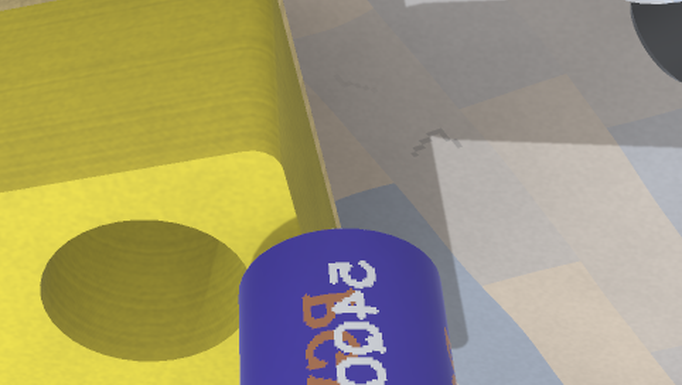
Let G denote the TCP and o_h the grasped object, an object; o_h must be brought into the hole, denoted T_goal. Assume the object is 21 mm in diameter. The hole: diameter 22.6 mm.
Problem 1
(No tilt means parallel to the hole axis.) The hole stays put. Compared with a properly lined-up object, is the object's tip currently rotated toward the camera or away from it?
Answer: The tip is rotated 4° toward the camera.
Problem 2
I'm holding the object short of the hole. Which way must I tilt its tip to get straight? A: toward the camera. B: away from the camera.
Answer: B
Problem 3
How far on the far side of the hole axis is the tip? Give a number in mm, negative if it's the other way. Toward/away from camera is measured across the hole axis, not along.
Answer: -2.2
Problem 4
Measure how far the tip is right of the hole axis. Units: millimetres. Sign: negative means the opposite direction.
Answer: +20.2
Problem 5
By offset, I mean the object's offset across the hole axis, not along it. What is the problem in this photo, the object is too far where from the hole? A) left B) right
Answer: B
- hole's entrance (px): [146, 294]
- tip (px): [339, 289]
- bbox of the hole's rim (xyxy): [40, 220, 252, 361]
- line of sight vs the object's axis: 54°
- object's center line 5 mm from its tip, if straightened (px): [343, 328]
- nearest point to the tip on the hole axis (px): [146, 306]
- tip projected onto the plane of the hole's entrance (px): [338, 276]
